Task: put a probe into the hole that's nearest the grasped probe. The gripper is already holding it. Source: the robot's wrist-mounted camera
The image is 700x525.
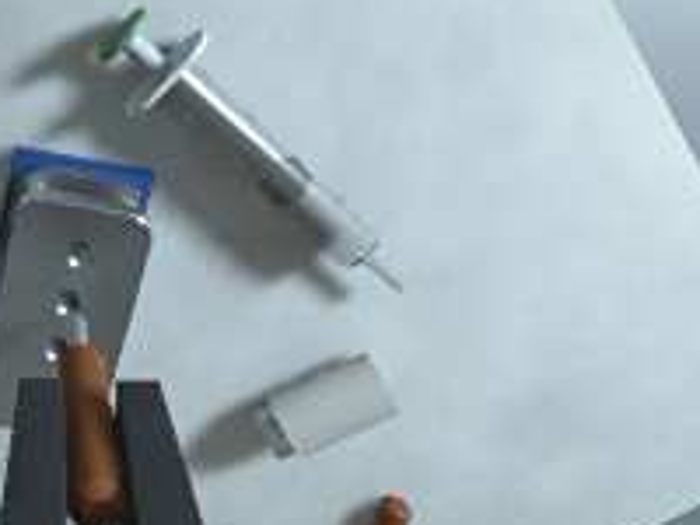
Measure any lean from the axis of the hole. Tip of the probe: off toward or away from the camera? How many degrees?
Away, 7.8°
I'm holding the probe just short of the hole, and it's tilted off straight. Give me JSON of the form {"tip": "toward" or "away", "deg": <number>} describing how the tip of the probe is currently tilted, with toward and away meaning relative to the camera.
{"tip": "away", "deg": 7.8}
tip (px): [74, 312]
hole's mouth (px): [69, 302]
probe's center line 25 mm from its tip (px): [80, 359]
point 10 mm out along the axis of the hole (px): [71, 324]
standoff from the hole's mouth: 2.6 mm
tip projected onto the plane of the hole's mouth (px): [73, 306]
